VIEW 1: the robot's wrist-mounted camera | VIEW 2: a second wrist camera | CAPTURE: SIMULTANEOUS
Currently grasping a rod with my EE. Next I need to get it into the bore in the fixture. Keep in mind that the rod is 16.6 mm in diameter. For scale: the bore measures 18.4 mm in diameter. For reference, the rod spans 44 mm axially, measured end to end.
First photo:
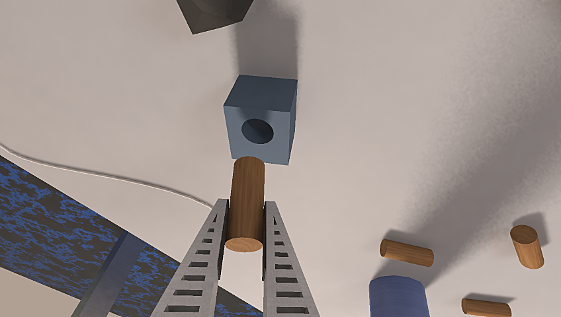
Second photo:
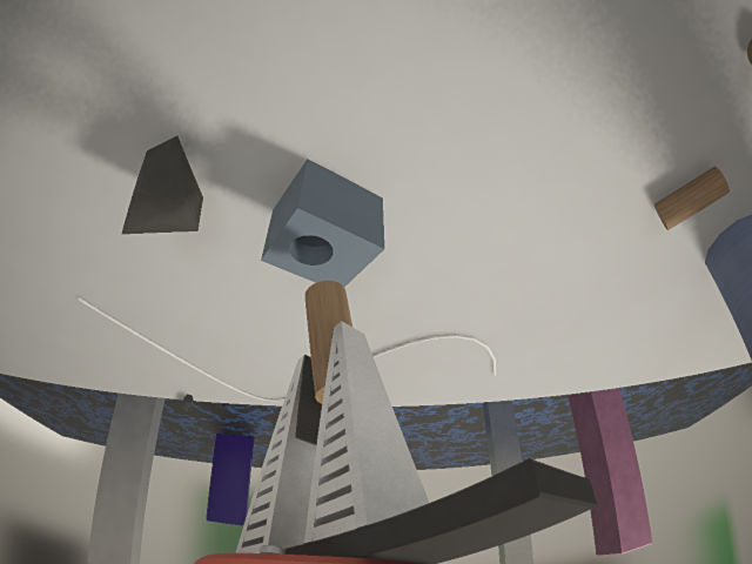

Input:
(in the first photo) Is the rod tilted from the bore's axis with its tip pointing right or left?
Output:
left
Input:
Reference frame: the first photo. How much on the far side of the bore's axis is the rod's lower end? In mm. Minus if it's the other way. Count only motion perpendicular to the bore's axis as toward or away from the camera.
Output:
8.6
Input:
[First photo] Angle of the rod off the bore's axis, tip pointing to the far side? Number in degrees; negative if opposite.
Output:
-2
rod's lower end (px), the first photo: [249, 166]
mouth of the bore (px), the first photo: [257, 131]
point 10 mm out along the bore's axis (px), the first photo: [253, 143]
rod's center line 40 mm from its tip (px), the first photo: [244, 236]
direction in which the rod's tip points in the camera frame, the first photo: [-0.01, -0.78, 0.63]
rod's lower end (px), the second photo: [325, 295]
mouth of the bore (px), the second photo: [311, 250]
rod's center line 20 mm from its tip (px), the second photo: [331, 335]
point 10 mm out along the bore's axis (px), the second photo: [308, 269]
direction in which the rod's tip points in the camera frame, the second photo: [-0.19, -0.72, 0.67]
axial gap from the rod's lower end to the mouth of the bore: 18.4 mm
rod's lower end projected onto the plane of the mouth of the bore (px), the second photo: [328, 259]
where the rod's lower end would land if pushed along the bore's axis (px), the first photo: [256, 143]
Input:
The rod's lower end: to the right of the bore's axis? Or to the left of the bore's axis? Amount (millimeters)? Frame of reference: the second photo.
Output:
right, 7.6 mm
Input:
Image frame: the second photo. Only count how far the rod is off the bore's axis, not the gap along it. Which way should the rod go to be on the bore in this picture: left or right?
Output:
left
